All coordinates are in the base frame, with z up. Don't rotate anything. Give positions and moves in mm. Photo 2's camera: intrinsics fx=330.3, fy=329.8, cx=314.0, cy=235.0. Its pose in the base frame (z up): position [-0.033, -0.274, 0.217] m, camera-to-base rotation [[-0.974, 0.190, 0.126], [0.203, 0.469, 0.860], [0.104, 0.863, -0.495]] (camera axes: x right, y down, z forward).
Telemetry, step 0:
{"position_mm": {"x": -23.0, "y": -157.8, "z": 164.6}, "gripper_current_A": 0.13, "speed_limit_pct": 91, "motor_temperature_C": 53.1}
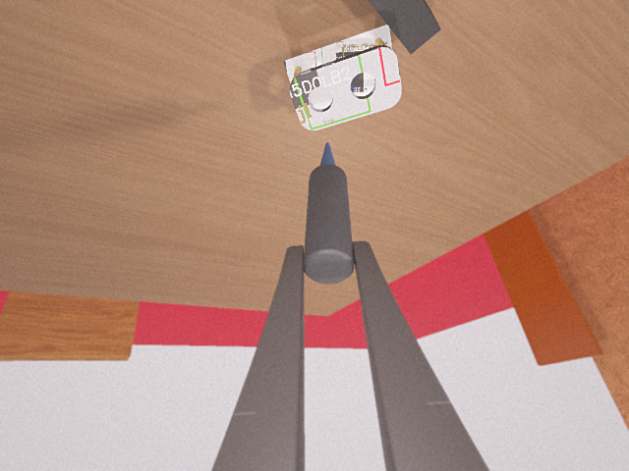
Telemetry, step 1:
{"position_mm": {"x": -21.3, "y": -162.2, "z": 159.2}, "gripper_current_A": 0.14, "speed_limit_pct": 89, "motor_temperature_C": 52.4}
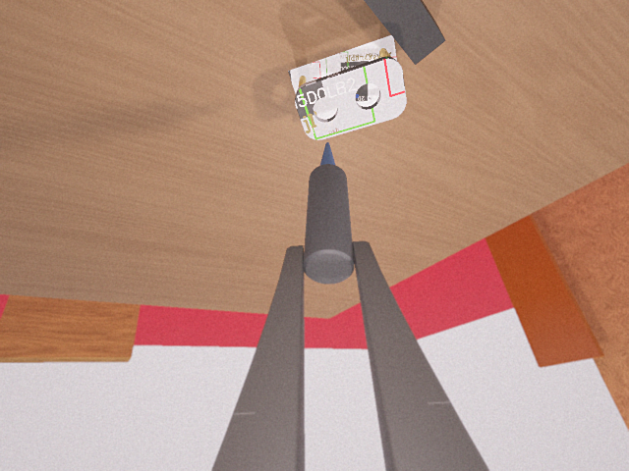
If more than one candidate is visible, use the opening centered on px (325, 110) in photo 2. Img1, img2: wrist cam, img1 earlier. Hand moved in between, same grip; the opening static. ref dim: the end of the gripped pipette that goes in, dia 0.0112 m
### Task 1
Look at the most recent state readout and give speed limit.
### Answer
89%
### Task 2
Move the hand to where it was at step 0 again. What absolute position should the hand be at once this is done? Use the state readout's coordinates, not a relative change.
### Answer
{"x": -23.0, "y": -157.8, "z": 164.6}
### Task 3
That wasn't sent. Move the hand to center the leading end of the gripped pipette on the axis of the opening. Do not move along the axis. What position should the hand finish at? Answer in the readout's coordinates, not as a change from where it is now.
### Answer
{"x": -22.1, "y": -166.5, "z": 157.7}
